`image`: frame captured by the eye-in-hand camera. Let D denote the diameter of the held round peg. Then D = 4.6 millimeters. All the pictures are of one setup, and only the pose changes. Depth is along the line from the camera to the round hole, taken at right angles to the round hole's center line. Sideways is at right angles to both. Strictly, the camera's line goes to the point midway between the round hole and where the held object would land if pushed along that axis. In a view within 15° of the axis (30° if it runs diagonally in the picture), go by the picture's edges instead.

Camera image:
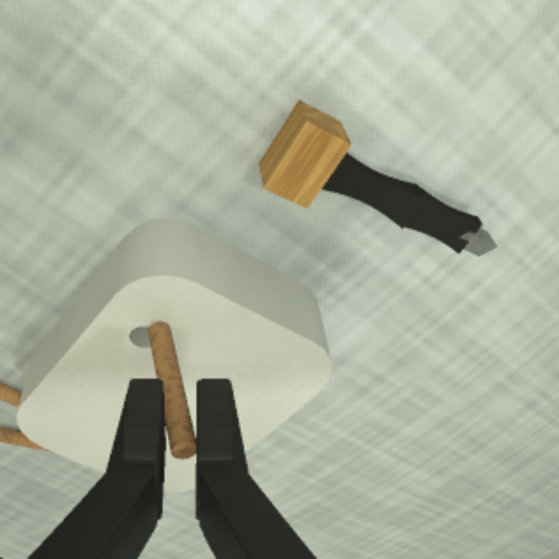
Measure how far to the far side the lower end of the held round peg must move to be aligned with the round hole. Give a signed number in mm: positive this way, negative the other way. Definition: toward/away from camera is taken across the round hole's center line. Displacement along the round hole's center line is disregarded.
+3

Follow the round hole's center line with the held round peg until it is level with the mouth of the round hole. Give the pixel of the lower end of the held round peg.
(158, 326)

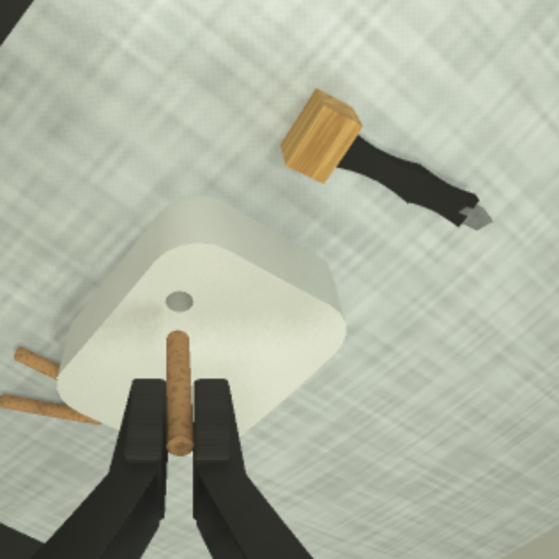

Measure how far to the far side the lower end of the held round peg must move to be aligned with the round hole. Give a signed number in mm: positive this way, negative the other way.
+4

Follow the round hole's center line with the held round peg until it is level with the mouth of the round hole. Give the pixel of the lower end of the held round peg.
(179, 287)

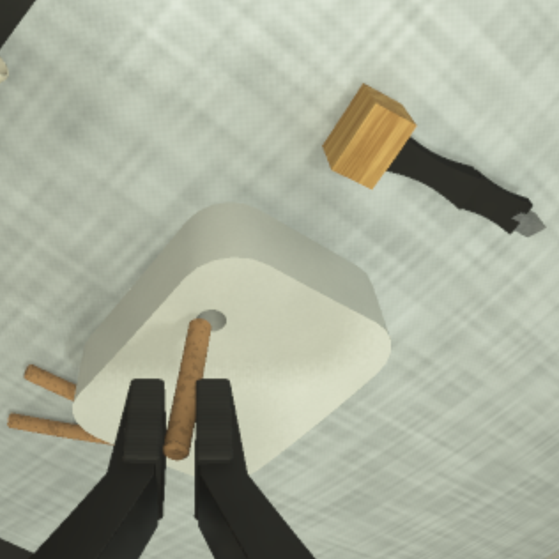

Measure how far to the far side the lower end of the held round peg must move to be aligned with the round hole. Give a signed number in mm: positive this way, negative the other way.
+1

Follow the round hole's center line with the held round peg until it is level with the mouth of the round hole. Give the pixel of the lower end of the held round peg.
(200, 316)

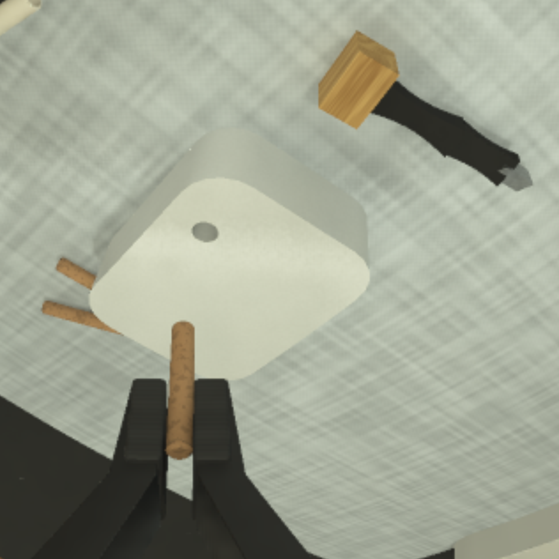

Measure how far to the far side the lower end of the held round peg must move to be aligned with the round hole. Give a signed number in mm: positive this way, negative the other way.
-1

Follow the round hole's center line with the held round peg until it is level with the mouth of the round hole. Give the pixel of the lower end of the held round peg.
(205, 234)

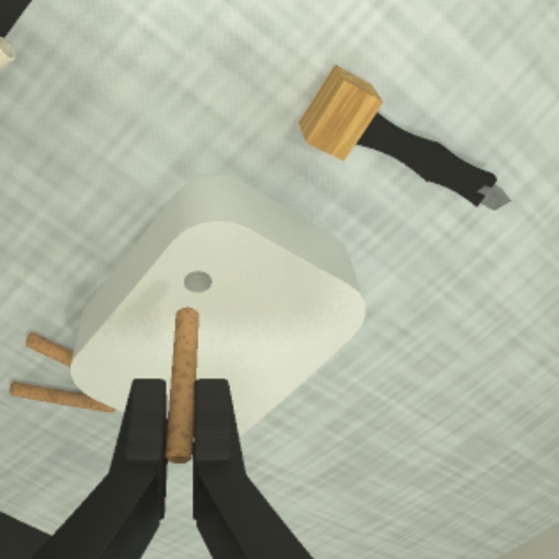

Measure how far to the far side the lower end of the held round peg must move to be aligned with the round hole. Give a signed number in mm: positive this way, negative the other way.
+6

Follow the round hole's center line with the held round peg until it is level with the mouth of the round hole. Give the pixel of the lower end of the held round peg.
(188, 260)

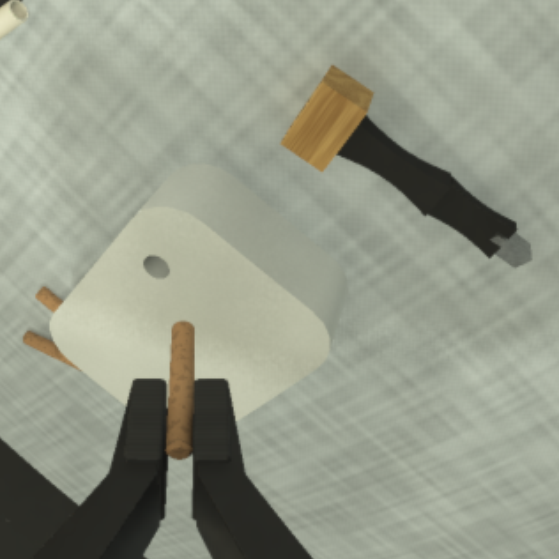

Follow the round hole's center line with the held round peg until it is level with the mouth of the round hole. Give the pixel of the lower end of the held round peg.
(205, 291)

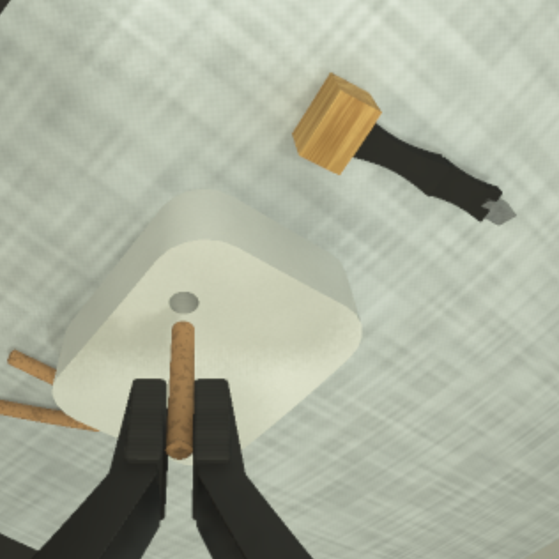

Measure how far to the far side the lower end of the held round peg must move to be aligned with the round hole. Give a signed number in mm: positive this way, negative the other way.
0

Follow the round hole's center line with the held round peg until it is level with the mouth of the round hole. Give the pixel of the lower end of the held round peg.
(183, 302)

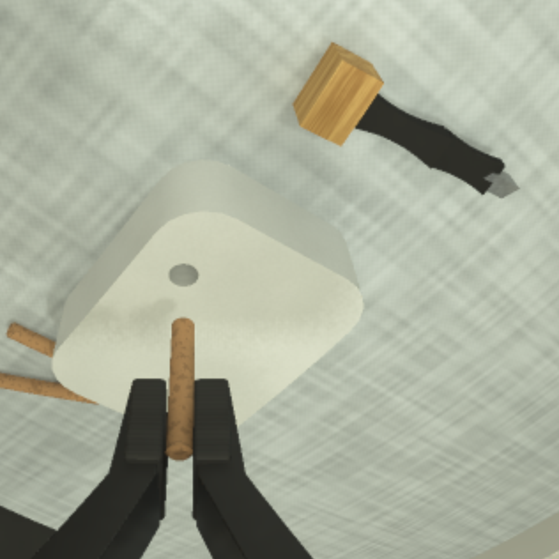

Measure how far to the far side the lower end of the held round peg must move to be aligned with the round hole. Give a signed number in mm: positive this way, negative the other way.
-4

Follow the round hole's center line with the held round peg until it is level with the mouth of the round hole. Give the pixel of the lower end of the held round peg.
(184, 290)
